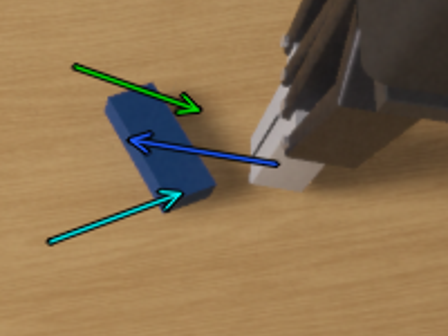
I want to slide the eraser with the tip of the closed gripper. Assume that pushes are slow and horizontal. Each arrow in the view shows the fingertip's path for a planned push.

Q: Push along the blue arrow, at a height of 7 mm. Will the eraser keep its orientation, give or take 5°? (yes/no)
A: no
